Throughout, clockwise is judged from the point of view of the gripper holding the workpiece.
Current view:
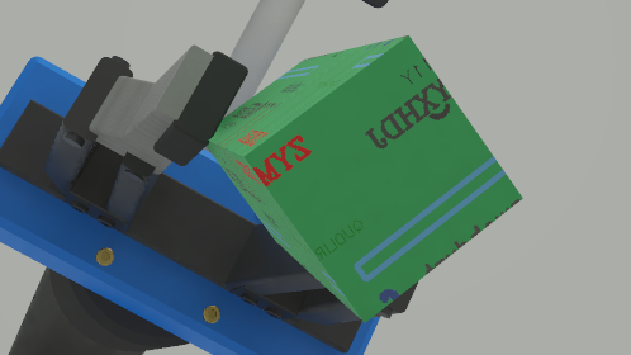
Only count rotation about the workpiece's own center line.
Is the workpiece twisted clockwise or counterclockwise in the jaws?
Counterclockwise
